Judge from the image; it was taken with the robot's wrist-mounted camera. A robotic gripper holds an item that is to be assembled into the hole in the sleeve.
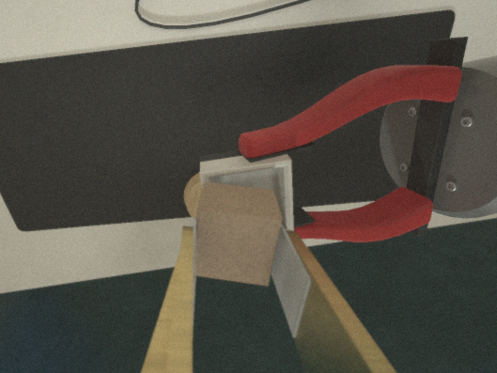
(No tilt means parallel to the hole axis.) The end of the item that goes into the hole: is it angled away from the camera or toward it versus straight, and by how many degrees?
Away from the camera, 6°
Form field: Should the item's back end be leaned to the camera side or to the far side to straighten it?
The back end should be leaned 6° to the far side.
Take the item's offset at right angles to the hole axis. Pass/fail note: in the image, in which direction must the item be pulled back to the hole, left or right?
Right
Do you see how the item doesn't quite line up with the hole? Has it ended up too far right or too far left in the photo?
It's ended up too far left.
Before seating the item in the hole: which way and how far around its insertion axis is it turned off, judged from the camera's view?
clockwise 14°
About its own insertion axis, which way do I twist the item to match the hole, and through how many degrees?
Counterclockwise, through 14 degrees.
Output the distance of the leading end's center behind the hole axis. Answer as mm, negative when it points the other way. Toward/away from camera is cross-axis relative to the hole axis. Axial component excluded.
0.8
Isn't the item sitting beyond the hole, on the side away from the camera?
Yes
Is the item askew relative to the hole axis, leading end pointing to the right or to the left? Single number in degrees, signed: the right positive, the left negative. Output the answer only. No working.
5
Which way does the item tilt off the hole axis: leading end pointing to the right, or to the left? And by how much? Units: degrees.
right, 5°
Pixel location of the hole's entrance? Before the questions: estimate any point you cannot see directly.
[249, 206]
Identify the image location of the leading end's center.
[234, 215]
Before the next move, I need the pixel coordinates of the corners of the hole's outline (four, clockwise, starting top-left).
[208, 179], [284, 168], [287, 231], [218, 240]
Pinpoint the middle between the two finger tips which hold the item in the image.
[233, 241]
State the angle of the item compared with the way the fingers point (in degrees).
8°
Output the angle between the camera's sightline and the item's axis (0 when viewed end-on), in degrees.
28°
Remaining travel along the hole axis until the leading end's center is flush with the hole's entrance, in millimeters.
3.3 mm
